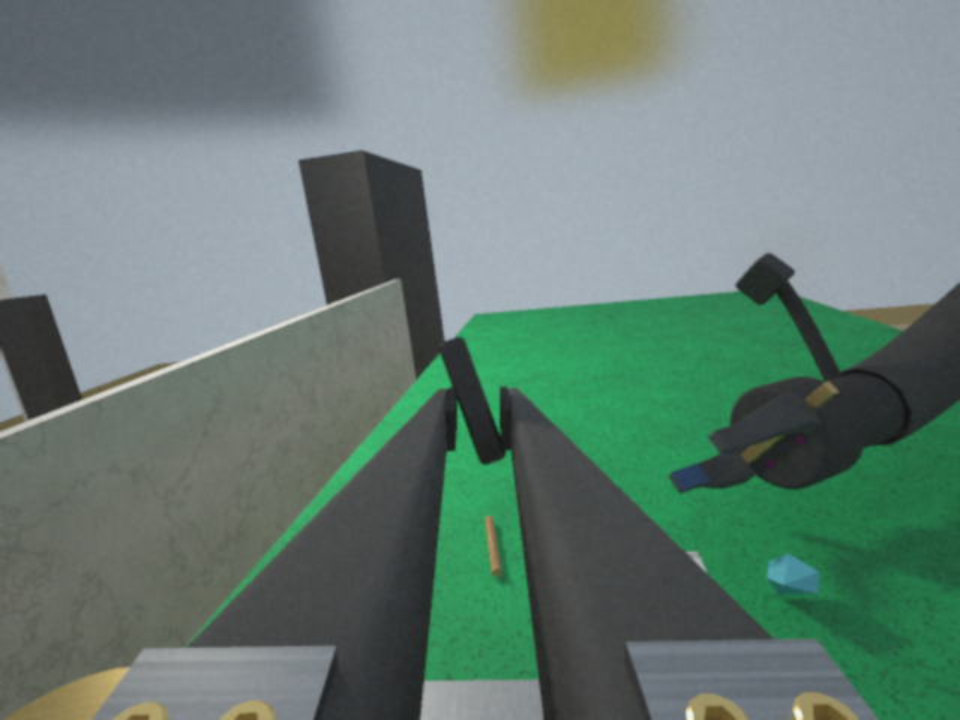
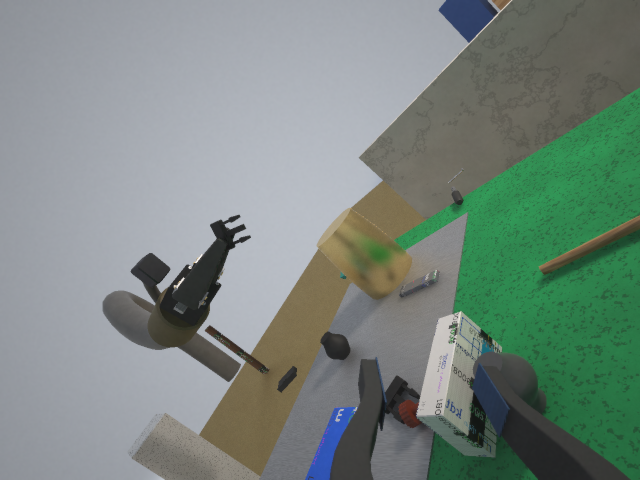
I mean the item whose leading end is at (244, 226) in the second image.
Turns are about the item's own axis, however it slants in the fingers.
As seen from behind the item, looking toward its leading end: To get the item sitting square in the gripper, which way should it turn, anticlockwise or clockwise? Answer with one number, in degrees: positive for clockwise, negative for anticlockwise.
20
